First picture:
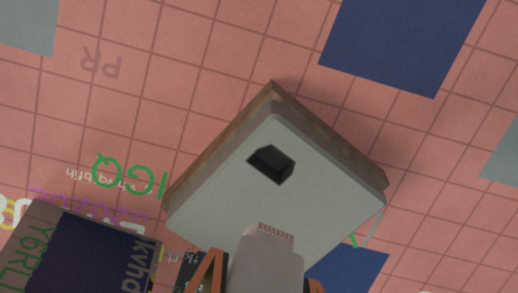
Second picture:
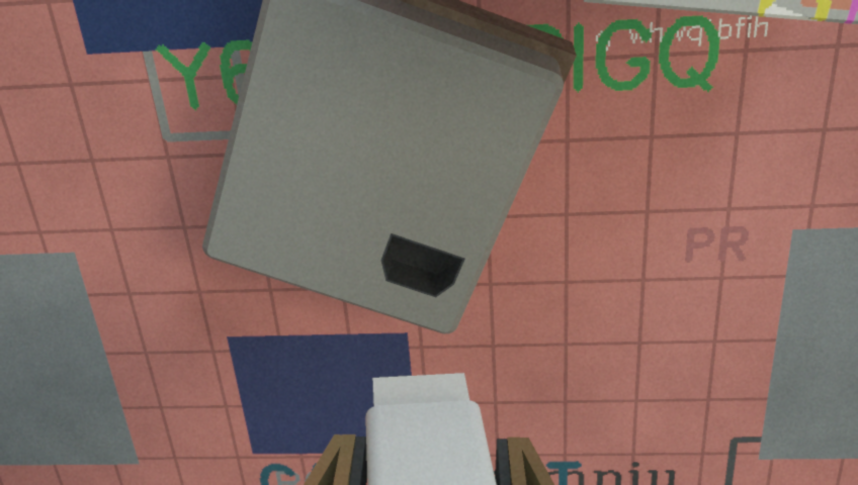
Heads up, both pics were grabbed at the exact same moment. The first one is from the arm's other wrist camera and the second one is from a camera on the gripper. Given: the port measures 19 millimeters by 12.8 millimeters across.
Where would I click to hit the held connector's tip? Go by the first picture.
(269, 241)

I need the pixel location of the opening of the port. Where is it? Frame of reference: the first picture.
(273, 163)

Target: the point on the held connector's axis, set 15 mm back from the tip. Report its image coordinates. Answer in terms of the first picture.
(264, 270)

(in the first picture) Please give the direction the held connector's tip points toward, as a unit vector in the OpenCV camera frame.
[0.12, -0.45, 0.88]

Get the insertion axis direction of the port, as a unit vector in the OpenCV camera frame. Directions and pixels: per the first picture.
[-0.02, -0.50, 0.87]

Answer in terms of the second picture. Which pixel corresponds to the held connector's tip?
(418, 398)

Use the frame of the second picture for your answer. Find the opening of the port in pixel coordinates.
(419, 267)

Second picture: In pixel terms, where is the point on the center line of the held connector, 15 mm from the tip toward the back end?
(424, 448)

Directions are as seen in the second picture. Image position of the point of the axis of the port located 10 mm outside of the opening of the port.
(416, 287)

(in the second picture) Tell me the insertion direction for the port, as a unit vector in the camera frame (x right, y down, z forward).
[0.06, -0.47, 0.88]

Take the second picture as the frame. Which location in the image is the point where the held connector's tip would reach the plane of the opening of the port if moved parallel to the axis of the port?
(434, 269)

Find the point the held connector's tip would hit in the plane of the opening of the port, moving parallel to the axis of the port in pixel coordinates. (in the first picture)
(265, 160)

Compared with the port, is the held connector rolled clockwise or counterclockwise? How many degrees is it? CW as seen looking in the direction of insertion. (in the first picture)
19° counterclockwise

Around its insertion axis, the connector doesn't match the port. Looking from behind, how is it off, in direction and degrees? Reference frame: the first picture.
Counter-clockwise by 19°

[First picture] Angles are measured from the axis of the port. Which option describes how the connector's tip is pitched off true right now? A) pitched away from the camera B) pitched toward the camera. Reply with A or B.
A

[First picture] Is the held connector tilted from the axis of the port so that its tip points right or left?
Right

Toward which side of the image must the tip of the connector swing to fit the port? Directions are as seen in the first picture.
Left

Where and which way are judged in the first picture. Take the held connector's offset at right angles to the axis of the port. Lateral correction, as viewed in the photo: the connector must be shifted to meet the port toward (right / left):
Right

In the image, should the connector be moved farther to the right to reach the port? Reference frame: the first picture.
Yes

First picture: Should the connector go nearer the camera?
No

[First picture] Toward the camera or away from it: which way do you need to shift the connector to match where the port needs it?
Away

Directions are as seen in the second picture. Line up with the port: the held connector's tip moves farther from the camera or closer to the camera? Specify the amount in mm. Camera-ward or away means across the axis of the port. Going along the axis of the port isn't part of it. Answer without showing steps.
0.0 mm

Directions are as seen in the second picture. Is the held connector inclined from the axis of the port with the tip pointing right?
No

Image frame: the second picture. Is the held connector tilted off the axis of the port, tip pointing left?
Yes
